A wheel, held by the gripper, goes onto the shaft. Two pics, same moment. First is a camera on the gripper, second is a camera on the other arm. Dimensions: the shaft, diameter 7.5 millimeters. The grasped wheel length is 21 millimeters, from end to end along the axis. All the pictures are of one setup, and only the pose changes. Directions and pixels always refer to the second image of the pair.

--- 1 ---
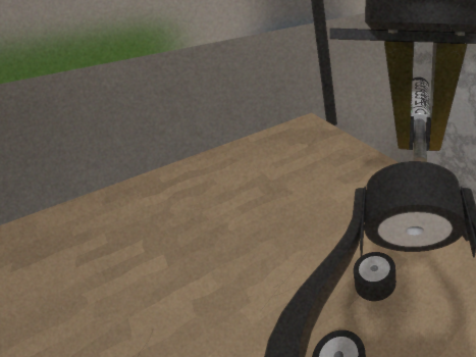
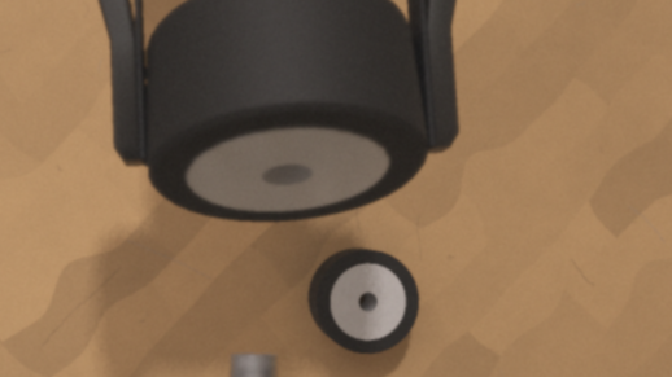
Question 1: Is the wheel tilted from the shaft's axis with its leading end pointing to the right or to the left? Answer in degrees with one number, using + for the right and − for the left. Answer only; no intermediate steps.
+5
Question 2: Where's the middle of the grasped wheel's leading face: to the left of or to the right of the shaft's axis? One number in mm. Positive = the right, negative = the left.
+5
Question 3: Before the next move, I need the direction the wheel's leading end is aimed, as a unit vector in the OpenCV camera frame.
[0.05, 0.94, -0.35]

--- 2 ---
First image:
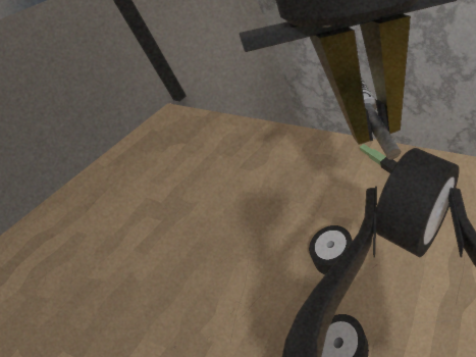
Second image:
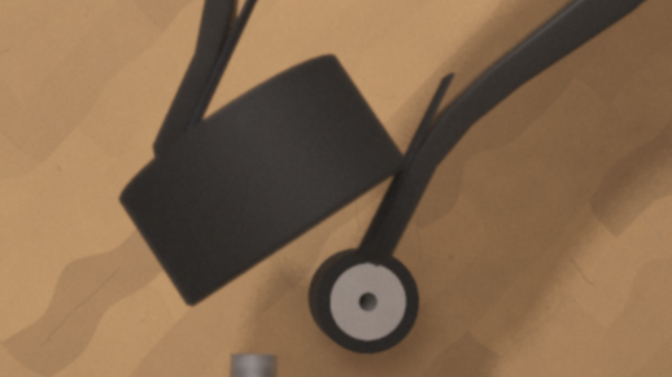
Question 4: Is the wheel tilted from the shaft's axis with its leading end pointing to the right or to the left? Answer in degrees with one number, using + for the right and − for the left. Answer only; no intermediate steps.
+34
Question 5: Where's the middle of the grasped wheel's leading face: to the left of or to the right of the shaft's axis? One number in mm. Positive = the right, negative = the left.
+7
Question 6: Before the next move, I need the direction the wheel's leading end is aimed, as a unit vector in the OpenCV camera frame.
[0.55, 0.83, -0.06]

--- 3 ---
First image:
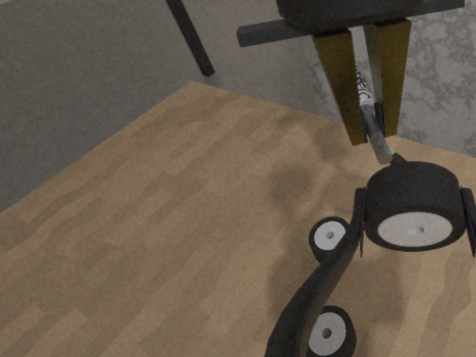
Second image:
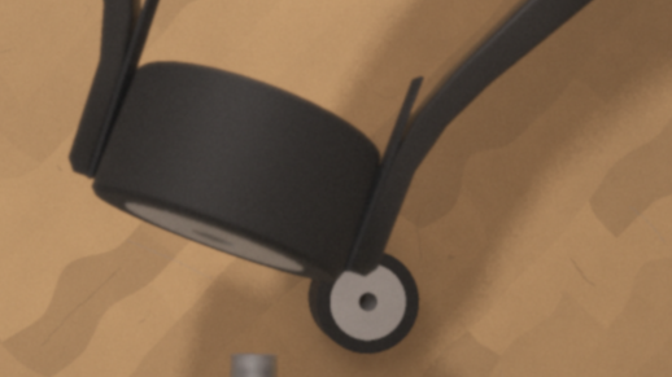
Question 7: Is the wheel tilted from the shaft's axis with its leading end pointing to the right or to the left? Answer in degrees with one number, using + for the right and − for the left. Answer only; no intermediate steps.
-19
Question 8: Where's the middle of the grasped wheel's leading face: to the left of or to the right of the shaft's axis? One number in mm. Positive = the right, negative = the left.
-7
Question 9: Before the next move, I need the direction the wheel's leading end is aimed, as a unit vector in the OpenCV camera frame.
[-0.34, 0.93, -0.12]
